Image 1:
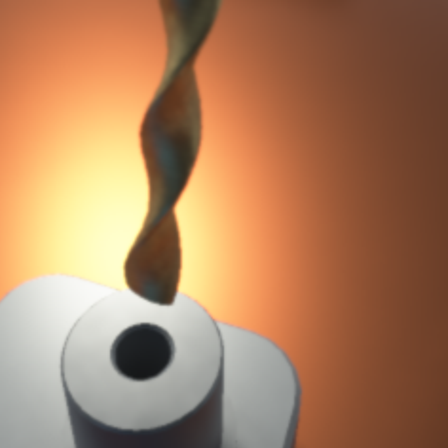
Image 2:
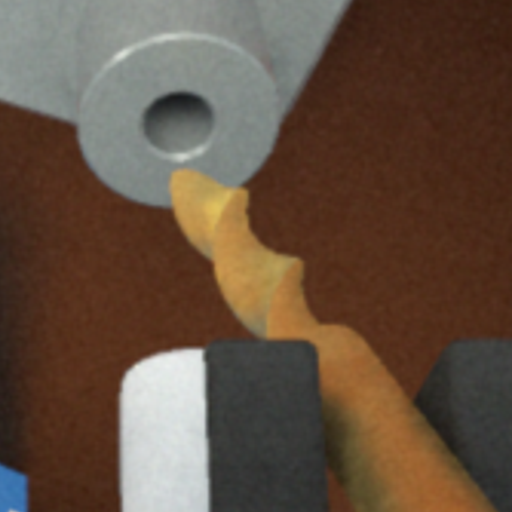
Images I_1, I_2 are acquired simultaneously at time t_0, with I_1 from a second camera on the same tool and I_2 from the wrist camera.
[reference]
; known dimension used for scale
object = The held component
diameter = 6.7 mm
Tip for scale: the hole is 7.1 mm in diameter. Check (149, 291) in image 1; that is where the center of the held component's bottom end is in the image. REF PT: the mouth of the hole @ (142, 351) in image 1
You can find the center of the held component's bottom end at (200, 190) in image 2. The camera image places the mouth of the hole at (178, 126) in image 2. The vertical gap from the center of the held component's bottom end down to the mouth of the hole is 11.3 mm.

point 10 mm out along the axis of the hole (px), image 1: (138, 299)
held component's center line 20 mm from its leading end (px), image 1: (170, 133)
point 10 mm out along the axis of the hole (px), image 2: (185, 182)
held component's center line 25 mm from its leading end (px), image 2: (272, 294)
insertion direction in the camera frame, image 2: [0.03, -0.67, 0.74]
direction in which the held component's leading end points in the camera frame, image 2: [-0.10, -0.46, 0.88]
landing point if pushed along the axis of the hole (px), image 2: (192, 126)
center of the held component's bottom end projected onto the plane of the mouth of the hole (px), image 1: (153, 351)
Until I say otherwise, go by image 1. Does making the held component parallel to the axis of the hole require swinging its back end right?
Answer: no
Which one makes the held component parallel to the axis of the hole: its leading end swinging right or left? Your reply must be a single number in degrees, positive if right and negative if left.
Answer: 10
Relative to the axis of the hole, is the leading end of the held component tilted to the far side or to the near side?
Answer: near side
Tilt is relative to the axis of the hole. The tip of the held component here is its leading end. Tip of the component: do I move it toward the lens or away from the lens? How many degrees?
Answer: Away from the lens, 13°
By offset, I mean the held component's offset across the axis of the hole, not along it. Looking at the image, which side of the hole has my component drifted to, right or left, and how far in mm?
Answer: Right, 1.3 mm
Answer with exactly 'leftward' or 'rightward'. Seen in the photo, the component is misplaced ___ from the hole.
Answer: rightward
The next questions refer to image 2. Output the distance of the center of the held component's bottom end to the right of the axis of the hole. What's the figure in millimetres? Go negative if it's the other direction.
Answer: 1.3
